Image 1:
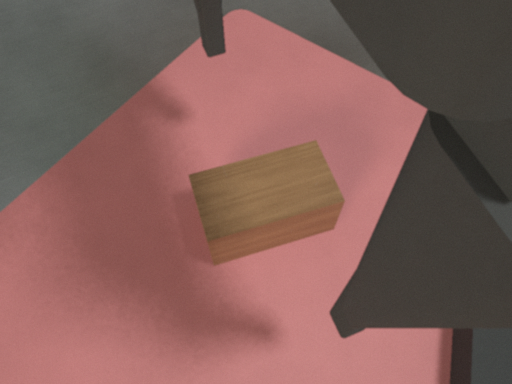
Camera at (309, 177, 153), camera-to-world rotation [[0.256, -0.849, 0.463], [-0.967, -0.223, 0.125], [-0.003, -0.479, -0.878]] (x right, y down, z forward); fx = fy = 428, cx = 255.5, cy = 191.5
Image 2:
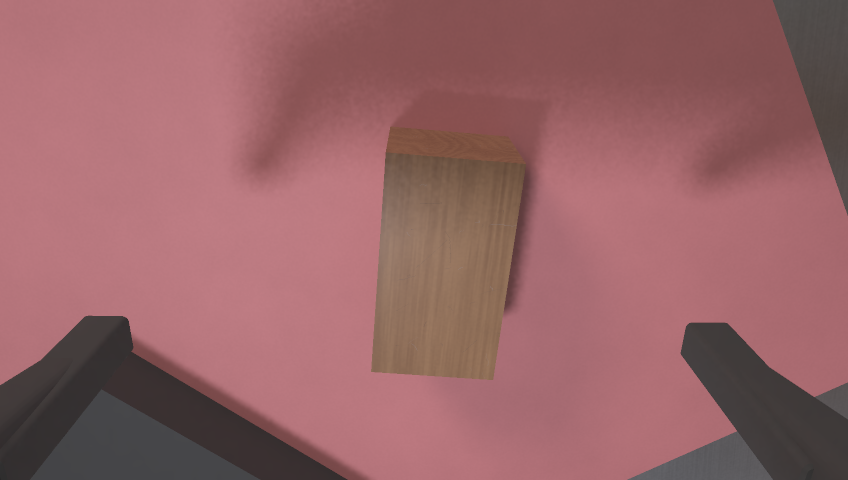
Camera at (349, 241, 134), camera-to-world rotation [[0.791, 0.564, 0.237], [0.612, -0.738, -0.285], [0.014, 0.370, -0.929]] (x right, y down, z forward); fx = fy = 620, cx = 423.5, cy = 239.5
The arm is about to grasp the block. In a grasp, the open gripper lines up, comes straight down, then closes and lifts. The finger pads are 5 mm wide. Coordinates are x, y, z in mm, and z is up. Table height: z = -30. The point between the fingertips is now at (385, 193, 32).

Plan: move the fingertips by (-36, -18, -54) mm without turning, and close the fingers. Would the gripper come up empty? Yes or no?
Yes
